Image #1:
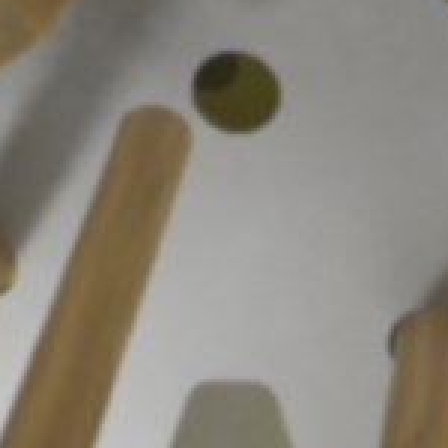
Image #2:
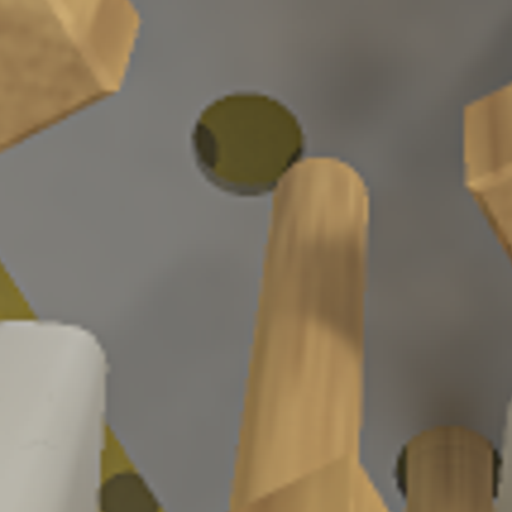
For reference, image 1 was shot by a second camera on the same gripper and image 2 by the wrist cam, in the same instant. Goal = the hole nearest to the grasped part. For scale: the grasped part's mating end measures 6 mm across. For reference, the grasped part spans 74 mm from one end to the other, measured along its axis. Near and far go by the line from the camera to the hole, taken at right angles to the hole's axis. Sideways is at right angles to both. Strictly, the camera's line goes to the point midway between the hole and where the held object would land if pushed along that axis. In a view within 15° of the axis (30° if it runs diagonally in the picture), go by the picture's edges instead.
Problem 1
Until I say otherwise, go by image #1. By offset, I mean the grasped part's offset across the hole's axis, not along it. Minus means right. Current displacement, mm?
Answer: 5 mm
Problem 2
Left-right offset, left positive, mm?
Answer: 5 mm
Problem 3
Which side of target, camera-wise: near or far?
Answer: Far.
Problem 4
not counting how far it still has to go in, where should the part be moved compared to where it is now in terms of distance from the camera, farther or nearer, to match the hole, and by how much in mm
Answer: nearer, 2 mm
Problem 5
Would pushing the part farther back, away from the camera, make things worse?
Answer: Yes
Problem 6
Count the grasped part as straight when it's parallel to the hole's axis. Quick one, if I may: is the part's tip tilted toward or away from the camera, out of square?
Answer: Toward
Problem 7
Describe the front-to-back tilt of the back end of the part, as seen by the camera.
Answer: Leaning away from the camera
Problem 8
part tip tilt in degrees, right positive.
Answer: -1.7
